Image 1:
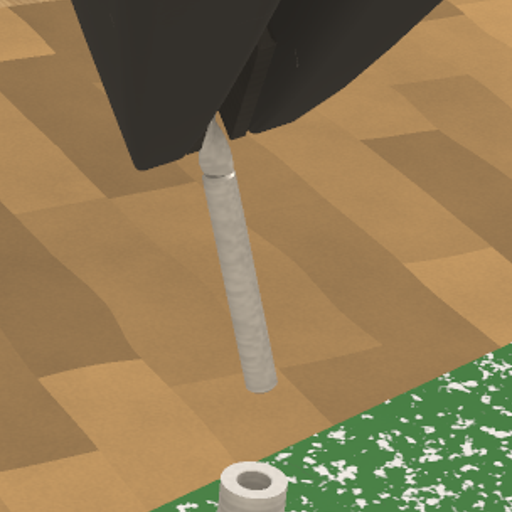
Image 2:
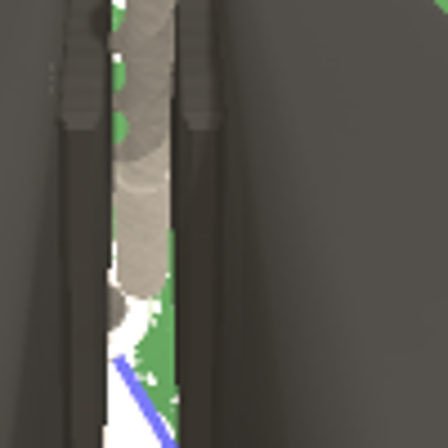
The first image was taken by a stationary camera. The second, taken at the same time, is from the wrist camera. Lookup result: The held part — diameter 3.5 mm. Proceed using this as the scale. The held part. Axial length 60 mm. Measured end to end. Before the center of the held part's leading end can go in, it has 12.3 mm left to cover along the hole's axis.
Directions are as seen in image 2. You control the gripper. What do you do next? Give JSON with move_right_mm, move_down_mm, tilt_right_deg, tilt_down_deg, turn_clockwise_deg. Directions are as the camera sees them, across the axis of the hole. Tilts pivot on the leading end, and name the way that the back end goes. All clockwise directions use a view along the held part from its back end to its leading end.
{"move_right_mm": 0.1, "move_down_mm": 0.1, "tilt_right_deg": 15, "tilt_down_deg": 3, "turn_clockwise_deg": 0}
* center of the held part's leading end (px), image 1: (262, 386)
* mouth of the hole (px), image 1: (254, 479)
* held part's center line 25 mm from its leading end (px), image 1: (221, 188)
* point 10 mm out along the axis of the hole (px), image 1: (262, 404)
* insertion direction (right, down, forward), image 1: [-0.05, 0.86, 0.51]
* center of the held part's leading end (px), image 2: (141, 275)
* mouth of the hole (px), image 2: (102, 307)
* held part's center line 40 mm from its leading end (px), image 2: (141, 88)
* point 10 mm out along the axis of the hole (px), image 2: (135, 283)
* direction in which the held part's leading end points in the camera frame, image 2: [0.00, 0.44, 0.90]
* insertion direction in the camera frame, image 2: [-0.25, 0.38, 0.89]
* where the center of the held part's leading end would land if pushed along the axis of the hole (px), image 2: (100, 305)
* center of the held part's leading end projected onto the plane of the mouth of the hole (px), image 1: (252, 479)
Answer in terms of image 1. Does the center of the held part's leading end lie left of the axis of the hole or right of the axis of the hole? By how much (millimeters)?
left, 0.2 mm
